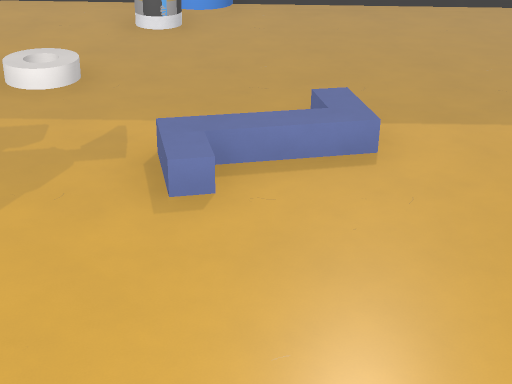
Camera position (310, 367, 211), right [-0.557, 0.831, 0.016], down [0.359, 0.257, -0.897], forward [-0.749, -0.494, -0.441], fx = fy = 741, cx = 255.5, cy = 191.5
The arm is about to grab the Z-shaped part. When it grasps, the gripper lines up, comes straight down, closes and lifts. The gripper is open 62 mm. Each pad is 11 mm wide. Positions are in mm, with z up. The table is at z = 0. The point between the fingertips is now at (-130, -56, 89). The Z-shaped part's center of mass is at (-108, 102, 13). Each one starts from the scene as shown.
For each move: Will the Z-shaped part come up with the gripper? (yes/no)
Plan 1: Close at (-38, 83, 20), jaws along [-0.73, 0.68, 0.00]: yes
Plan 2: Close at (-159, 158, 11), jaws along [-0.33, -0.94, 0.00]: no
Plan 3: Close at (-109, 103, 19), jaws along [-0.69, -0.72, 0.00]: yes
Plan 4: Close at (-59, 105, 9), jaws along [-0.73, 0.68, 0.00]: no
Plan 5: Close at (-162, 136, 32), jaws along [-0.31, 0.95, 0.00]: no
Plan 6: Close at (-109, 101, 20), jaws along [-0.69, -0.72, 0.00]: yes
